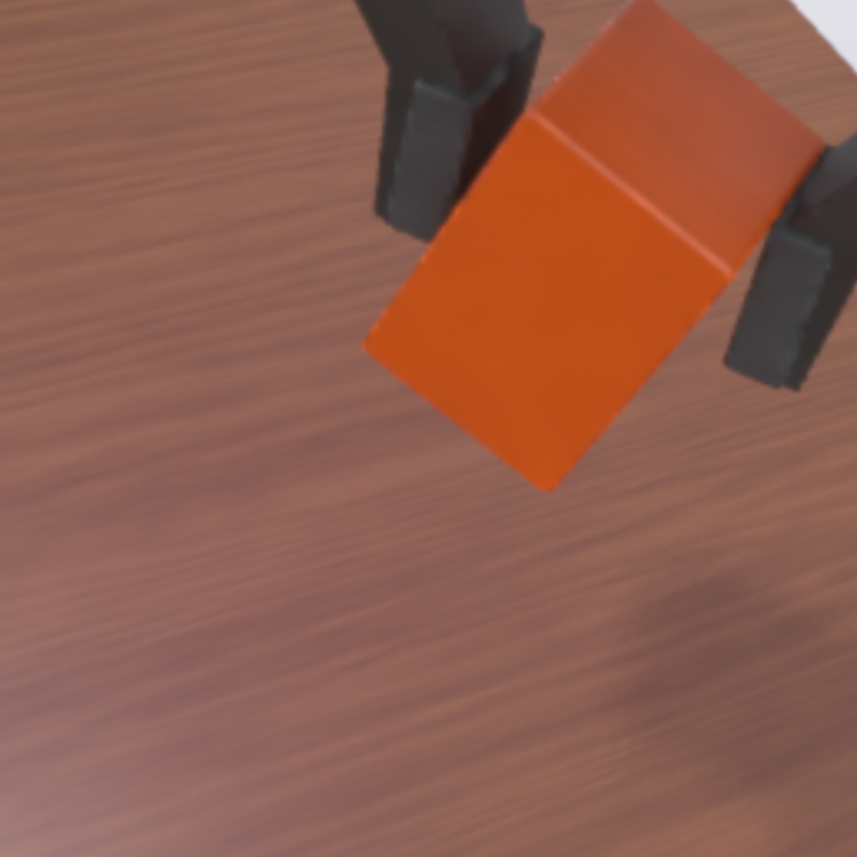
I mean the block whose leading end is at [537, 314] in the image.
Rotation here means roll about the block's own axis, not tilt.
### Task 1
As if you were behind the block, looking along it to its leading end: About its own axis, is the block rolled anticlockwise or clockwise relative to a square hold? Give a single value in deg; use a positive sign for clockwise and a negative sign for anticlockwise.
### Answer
-18
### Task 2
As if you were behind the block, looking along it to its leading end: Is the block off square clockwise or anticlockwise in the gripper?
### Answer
Anticlockwise
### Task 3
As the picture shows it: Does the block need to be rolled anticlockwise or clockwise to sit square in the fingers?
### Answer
Anticlockwise
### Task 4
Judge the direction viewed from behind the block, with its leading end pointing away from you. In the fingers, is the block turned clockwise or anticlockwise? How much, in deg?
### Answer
18° anticlockwise
